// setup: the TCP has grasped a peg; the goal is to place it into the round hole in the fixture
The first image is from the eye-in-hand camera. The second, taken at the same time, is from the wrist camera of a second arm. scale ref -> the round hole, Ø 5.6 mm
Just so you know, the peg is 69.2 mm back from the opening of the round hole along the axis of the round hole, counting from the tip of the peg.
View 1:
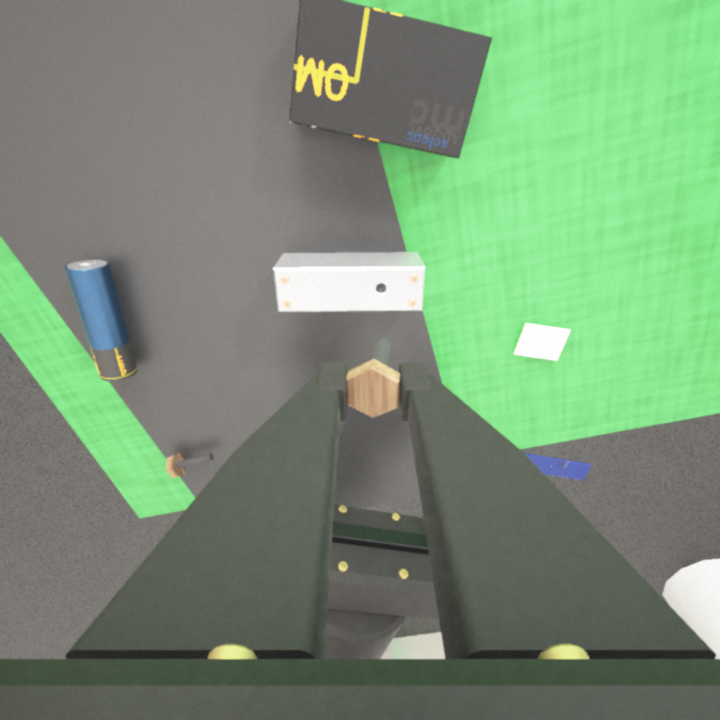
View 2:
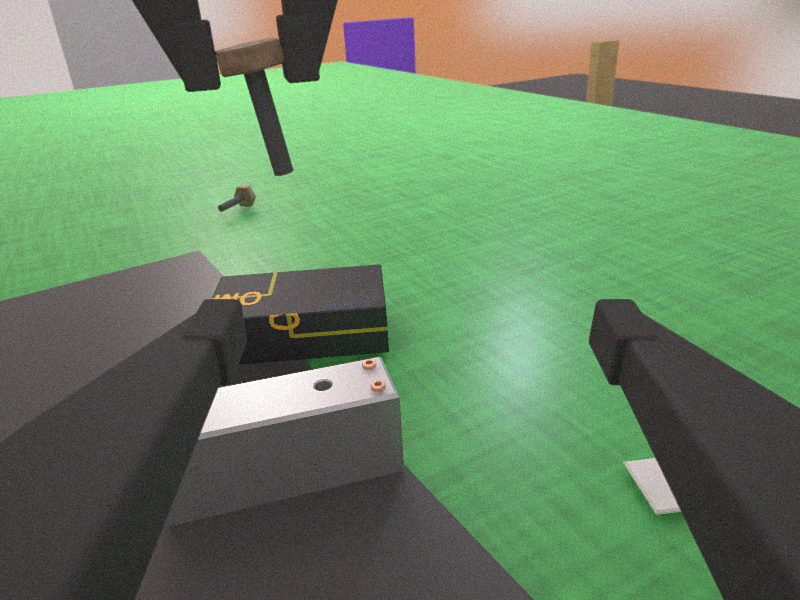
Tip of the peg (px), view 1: [382, 345]
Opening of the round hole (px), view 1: [381, 288]
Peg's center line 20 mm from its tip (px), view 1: [376, 373]
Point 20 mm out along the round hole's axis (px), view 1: [382, 302]
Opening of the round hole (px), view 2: [323, 384]
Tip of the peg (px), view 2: [284, 172]
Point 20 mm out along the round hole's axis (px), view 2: [315, 331]
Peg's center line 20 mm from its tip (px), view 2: [261, 96]
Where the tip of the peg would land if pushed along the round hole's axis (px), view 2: [314, 383]
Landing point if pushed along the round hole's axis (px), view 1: [376, 285]

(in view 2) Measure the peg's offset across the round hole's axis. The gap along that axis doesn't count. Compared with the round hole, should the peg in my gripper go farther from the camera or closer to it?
It should go closer to the camera.

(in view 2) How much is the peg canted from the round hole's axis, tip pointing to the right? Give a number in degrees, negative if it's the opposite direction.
8
